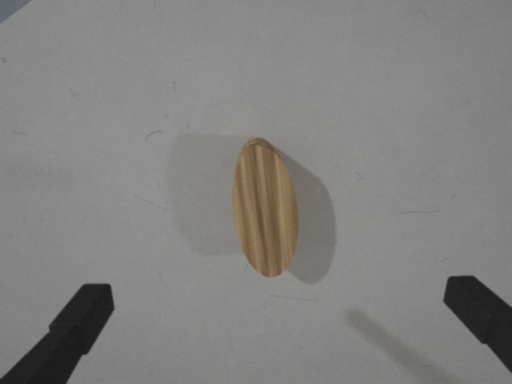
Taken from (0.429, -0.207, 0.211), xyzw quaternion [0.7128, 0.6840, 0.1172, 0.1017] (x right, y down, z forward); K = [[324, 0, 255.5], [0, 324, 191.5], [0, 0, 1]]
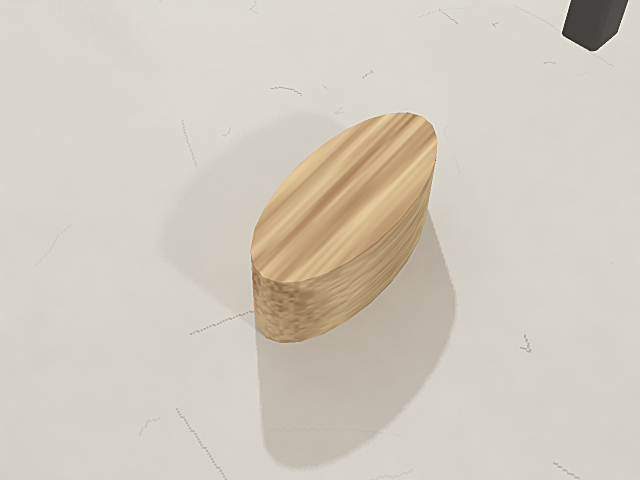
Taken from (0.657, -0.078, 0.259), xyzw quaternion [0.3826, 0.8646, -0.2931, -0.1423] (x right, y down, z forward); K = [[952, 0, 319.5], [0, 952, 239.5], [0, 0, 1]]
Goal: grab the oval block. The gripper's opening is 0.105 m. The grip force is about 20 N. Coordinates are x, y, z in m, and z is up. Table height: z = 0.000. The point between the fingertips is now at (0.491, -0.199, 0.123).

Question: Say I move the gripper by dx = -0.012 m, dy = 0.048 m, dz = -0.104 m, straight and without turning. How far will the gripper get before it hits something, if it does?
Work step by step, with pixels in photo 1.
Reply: Path of the gripper's tip: (281, 292) to (340, 170)
Height above the table: 0.123 m to 0.019 m
After 0.100 m, a finger hits the oval block at (242, 172).
Answer: About 0.100 m
